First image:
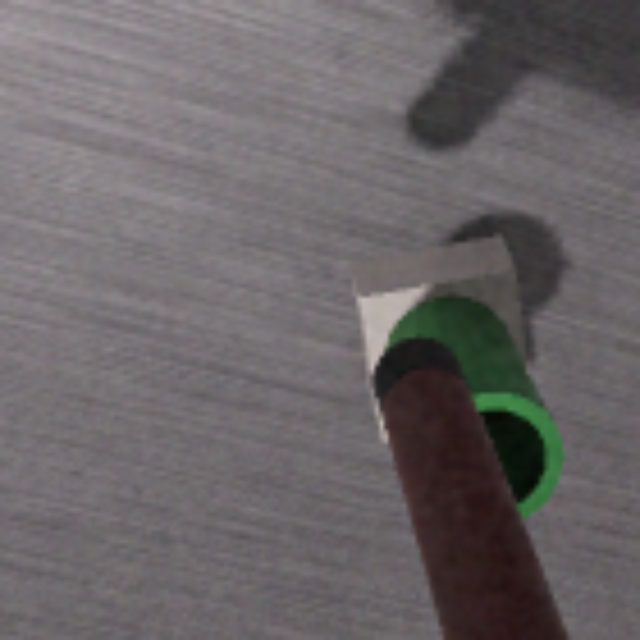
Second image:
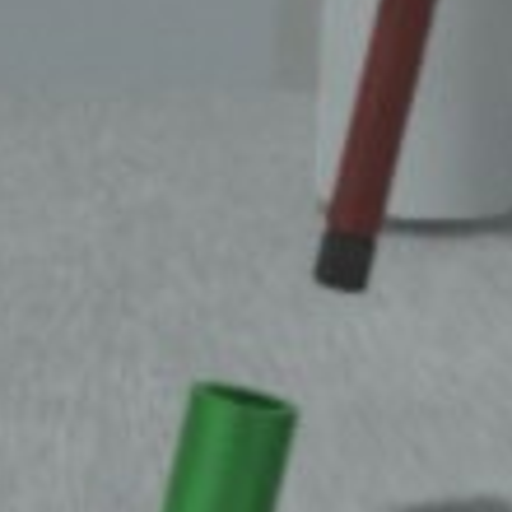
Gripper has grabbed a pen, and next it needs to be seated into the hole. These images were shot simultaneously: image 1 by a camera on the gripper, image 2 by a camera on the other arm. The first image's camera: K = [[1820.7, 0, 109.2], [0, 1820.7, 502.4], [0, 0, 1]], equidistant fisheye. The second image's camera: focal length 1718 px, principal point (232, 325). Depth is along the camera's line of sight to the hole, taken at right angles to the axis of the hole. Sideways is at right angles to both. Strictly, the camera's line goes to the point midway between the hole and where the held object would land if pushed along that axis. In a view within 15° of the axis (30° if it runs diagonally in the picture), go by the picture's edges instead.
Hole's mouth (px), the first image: (490, 462)
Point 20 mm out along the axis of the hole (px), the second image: (273, 277)
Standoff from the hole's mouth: 18.5 mm
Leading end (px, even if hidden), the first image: (416, 375)
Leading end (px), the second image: (338, 288)
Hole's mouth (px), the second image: (245, 397)
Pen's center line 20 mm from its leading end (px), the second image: (365, 174)

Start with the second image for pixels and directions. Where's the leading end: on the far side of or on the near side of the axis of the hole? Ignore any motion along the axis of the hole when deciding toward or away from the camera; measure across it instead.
Far side
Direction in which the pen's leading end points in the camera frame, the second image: [-0.23, 0.96, 0.14]

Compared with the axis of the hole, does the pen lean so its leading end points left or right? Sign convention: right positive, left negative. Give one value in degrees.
0
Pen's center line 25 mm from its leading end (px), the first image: (449, 473)
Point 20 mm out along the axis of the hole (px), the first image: (519, 536)
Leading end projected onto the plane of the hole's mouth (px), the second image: (312, 392)
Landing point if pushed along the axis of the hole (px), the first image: (395, 316)
